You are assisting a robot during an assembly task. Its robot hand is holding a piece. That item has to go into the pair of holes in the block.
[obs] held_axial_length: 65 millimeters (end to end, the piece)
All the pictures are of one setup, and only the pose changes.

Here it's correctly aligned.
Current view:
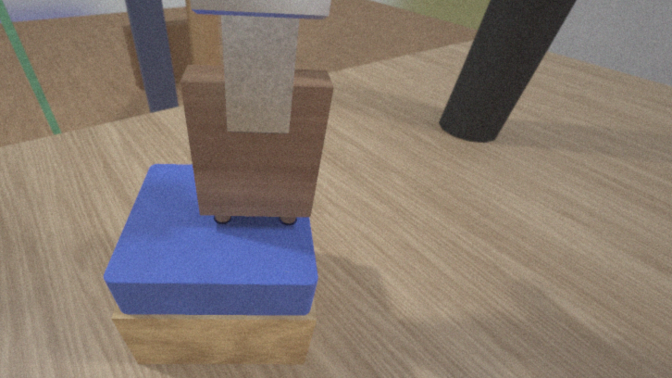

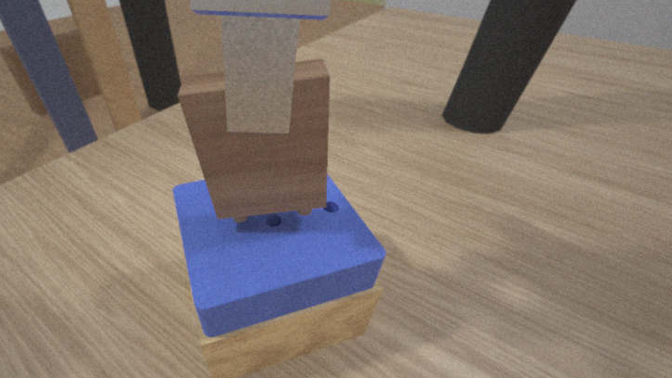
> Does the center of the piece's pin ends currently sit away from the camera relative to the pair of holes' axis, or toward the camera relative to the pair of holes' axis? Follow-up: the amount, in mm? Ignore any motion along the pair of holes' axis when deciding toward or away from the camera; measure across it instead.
Toward, 5.8 mm

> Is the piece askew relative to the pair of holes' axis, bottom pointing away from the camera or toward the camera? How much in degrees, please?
Away, 2°

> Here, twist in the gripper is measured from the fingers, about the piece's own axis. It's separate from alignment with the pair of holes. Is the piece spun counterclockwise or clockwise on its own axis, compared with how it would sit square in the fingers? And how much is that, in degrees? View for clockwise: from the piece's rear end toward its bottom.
Counterclockwise, 2°

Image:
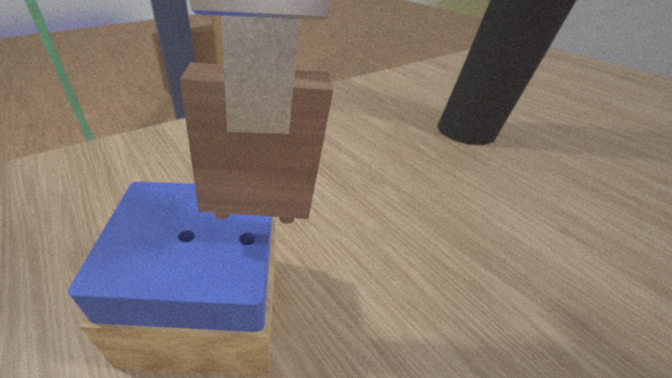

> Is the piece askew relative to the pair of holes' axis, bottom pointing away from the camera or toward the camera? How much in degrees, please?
Away, 1°

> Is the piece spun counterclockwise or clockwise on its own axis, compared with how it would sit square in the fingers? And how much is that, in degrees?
Clockwise, 3°

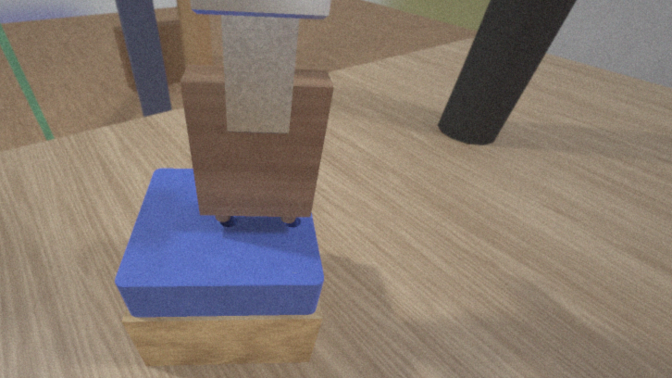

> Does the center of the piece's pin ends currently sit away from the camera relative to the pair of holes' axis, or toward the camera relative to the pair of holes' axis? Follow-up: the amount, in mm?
Toward, 1.7 mm

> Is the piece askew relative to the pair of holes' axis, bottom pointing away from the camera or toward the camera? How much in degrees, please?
0°

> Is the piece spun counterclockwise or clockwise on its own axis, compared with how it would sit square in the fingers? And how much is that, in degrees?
0°

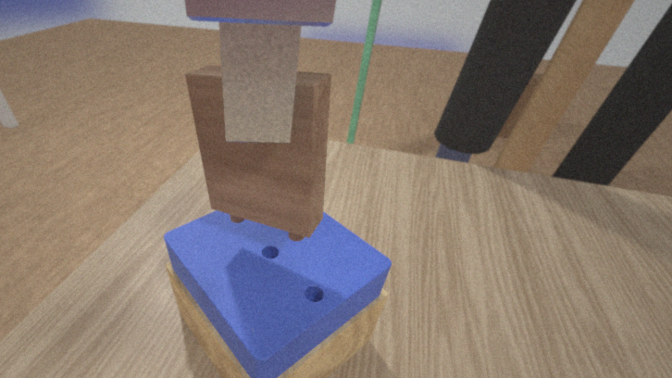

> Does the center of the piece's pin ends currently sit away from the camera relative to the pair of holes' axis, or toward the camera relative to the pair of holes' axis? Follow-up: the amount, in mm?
Away, 12.1 mm

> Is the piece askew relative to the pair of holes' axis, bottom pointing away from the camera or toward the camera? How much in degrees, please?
Toward, 4°

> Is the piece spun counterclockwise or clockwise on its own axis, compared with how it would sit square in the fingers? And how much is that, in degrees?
Clockwise, 29°

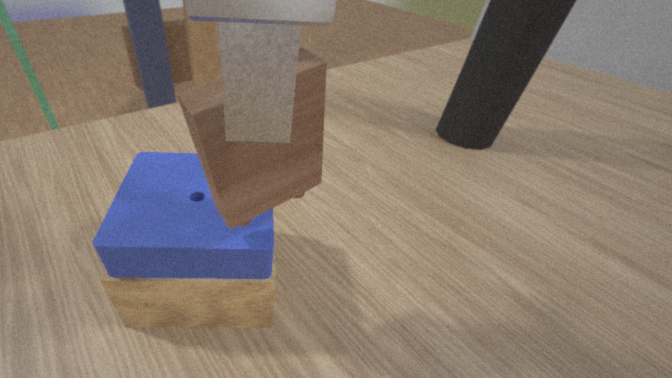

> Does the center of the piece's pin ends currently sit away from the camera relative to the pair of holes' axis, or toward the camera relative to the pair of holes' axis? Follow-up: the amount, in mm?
Toward, 19.8 mm

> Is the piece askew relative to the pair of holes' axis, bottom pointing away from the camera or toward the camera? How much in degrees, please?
Away, 7°

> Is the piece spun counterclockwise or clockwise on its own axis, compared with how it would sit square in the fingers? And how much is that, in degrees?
Counterclockwise, 28°
